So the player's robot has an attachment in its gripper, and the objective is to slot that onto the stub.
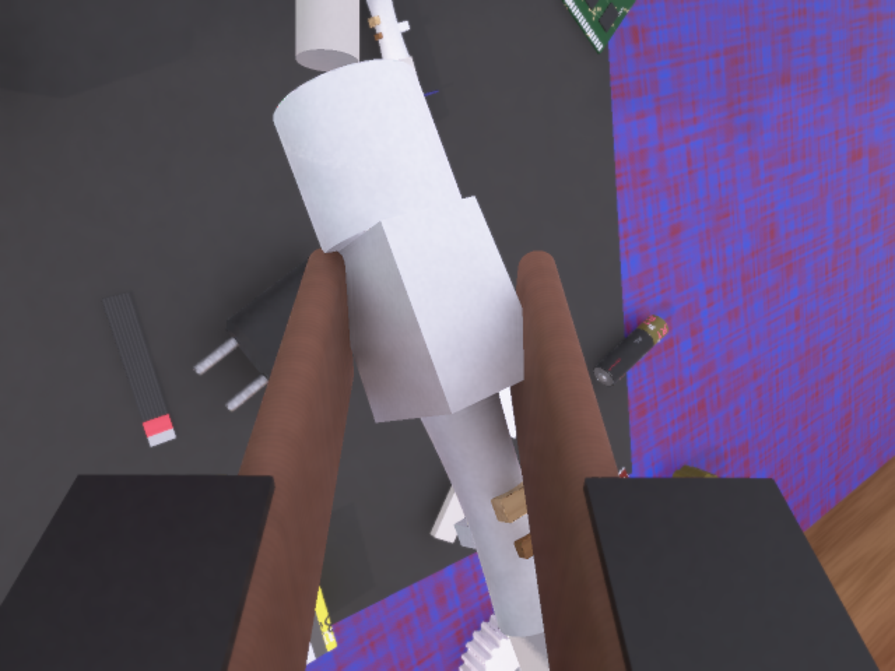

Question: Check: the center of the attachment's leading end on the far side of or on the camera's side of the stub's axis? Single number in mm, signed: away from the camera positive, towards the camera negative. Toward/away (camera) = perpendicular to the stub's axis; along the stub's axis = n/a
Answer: -3
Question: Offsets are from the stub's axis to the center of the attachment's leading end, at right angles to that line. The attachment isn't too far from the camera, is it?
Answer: No, it isn't.
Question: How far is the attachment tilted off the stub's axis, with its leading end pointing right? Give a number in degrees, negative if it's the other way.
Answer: -21
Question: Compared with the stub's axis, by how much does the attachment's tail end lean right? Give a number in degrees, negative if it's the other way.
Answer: 21
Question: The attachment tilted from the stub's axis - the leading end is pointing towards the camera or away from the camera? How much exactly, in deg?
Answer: 5° away
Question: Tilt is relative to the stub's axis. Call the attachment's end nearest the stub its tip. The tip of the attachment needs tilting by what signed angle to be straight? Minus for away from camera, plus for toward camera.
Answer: +5°
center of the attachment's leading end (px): (344, 96)
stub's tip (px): (327, 61)
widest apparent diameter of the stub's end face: 63 px
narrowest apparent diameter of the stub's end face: 22 px
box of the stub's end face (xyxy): [295, 49, 359, 71]
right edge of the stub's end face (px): (359, 63)
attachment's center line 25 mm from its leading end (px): (413, 280)
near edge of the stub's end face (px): (327, 49)
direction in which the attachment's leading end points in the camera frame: [-0.35, -0.94, -0.03]
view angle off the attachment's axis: 70°
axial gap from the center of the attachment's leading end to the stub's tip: 5 mm
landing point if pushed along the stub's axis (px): (344, 53)
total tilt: 21°
